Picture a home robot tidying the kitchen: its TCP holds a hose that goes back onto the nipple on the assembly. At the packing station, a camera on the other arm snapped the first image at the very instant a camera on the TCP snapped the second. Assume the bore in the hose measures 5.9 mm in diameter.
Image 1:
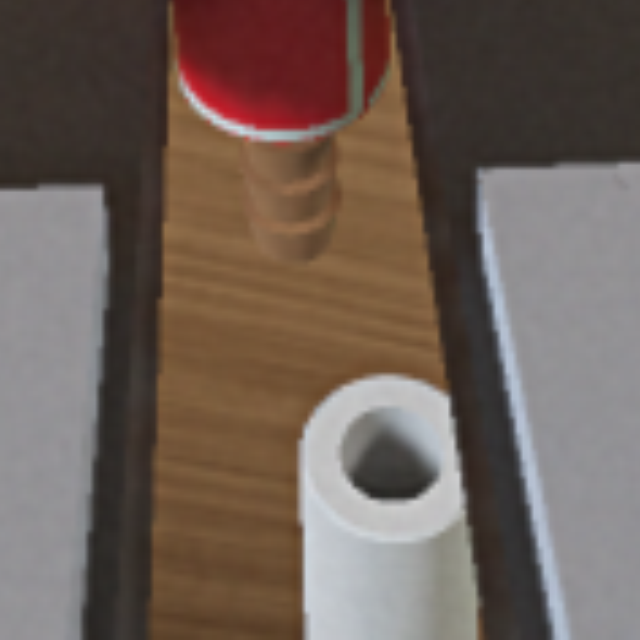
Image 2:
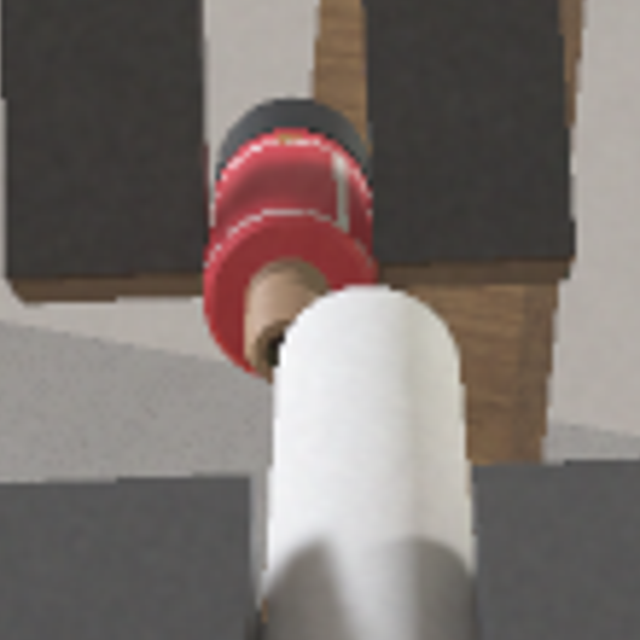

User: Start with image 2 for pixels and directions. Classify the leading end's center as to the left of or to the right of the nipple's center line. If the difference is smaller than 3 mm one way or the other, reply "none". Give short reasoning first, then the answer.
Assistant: Leading end at (368, 370), nipple at (287, 354)
Gap along the axis ≈ 14.8 mm
Pushed straight on, it lands at (364, 301)
Its miss has a component of 77.9 px to the right
Scale that way ≈ 16.42 px/mm
Offset = 77.9 / 16.42 = 4.7 mm
So: right

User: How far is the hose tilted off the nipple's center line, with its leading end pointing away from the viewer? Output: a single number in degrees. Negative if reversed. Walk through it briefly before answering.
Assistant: If it were straight, the hose would be seen about 16° from end-on
It's seen about 23° from end-on
Its tail end leans 23 - 16 = 7° away from the viewer, so its leading end points toward the viewer
So: -7

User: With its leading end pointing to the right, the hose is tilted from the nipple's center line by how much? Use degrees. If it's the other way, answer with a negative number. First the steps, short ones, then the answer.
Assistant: Leading end at (368, 370)
30 mm back along its center line: (371, 616)
If it were straight, that would be at (378, 550)
The difference has a component of 7.3 px to the left
At about 20.96 px/mm, that's 7.3 / 20.96 = 0.3 mm
Its tail end leans asin(0.3 / 30) = 1° that way, so its leading end points to the right
So: 1

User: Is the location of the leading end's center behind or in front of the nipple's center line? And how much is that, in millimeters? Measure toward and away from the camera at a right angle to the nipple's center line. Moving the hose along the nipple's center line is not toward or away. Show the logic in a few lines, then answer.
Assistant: Image 2: leading end at (368, 370), nipple at (287, 354)
Image 1: leading end at (391, 454), nipple at (293, 232)
Let g be the gap along the axis, d the offset away from image 2's camera, and s the offset to the right in image 2
s ≈ 4.7 mm
In image 2 it looks 0.8 mm out along the axis: 0.27 g + 0.96 d - 0.04 s = 0.8
In image 1 it looks 12.1 mm out along the axis: 0.66 g - 0.75 d - 0.02 s = 12.1
Solving: g = 14.9 mm, d = -3.2 mm
So: in front, 3.2 mm
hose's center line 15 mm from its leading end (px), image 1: (391, 595)
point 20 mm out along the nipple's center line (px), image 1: (306, 470)
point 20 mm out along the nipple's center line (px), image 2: (284, 455)
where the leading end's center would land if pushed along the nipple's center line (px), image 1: (385, 274)

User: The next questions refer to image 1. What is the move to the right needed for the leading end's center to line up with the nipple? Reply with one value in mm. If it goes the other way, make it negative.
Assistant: -4.9
